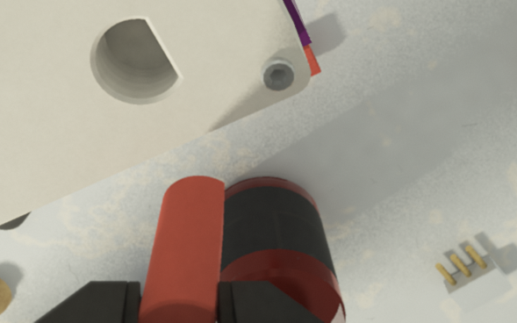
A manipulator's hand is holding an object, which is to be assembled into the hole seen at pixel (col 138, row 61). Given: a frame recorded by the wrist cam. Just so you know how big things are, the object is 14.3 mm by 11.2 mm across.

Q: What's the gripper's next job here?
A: Swing the object's back end 4.8° to the right and 3.5° nearer to the camera, pivoting on its tip. Twist it 28.1° anticlockwise, as seen from its back end. Move the object 13.0 mm to the left and 24.6 mm nearer to the camera. Then slide it straight in.
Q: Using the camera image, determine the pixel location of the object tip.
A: (201, 205)
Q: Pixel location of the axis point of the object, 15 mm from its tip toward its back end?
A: (193, 267)
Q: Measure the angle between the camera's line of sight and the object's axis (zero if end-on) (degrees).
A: 40.6
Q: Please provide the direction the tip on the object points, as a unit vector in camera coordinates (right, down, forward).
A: [0.11, -0.46, 0.88]
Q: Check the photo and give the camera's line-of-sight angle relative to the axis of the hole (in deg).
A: 25.4
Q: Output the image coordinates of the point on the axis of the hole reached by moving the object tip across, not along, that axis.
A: (135, 79)
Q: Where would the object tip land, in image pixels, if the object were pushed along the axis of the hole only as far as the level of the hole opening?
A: (201, 182)
